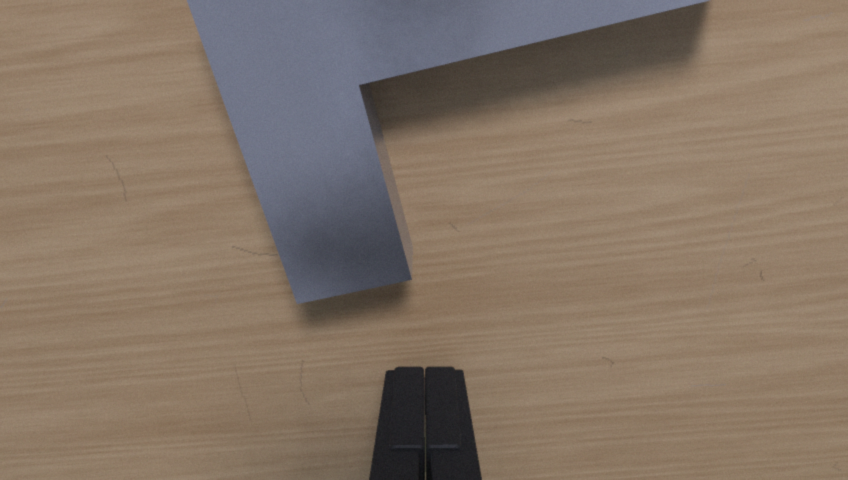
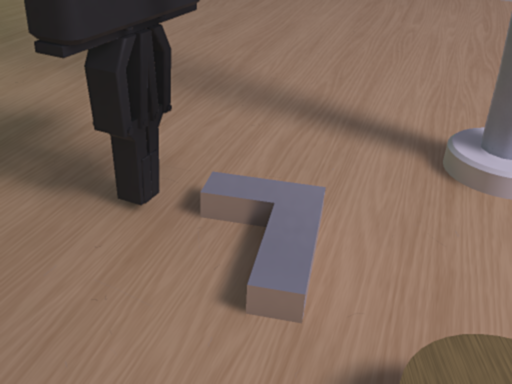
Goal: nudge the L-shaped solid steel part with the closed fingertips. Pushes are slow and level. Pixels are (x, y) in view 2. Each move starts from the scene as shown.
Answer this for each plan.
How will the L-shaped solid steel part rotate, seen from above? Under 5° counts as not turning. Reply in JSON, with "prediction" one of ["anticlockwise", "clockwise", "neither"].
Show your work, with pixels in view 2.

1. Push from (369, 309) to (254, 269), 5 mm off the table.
Center of mass: (274, 228)
Looking along the push, its line passes 37 mm left of the center of mass.
Pushing on the left turns it clockwise.
Answer: {"prediction": "clockwise"}

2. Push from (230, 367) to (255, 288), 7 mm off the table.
Center of mass: (274, 228)
Looking along the push, its line passes 1 mm left of the center of mass.
That leaves almost no lever to turn it.
Answer: {"prediction": "neither"}
